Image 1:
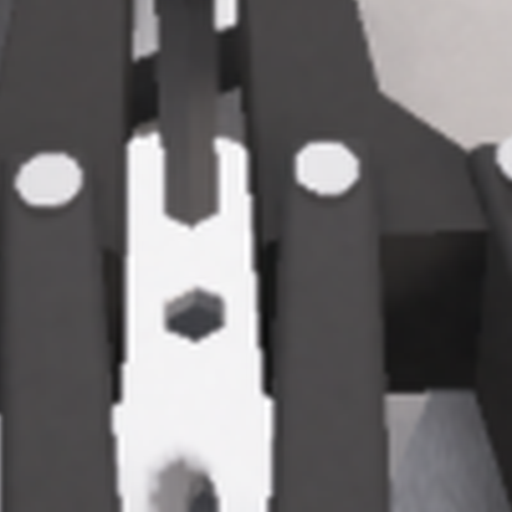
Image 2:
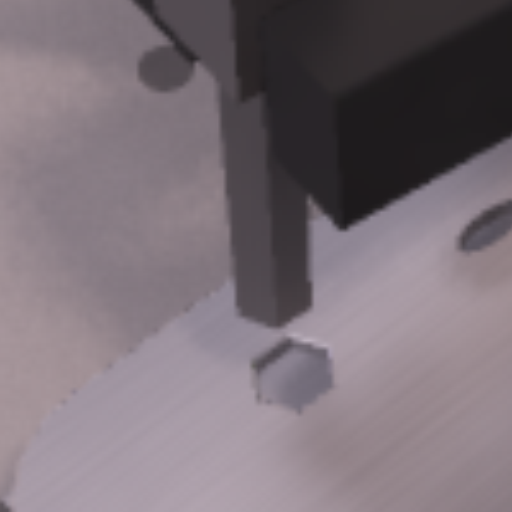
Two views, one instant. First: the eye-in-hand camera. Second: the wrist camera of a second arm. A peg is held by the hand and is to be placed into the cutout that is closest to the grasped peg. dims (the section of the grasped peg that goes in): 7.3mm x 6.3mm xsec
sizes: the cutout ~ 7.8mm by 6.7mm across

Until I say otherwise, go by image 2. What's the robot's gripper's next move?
Tilt the peg's rear end 7° to the left and 2° toward the viewer, pivoting on its tip. Then guide it straight in.
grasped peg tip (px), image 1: [191, 203]
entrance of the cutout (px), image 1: [194, 313]
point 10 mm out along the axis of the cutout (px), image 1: [193, 243]
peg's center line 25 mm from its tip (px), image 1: [186, 34]
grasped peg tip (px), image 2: [272, 295]
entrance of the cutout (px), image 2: [293, 372]
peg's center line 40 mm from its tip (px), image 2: [255, 5]
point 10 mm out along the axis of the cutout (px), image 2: [279, 325]
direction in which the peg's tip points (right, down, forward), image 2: [-0.14, 0.52, 0.84]
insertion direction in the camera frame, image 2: [-0.05, 0.46, 0.89]
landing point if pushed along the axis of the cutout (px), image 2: [295, 372]
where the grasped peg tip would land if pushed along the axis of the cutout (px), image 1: [193, 314]
